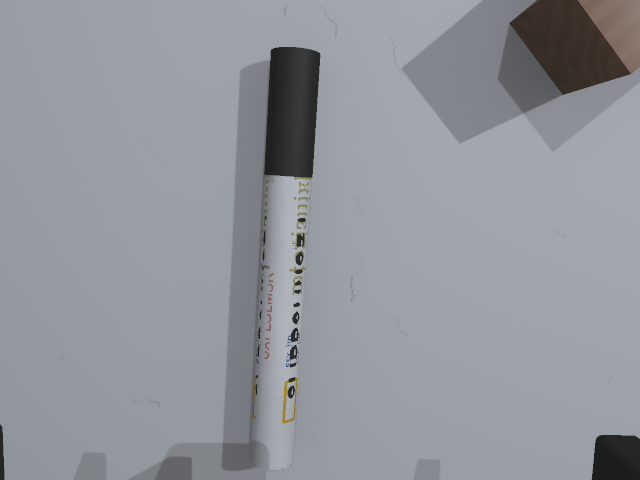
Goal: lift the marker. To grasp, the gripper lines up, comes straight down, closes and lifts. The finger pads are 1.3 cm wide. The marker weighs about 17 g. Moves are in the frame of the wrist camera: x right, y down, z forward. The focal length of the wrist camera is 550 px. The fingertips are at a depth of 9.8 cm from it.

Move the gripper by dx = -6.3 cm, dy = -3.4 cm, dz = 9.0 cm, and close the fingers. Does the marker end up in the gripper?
No
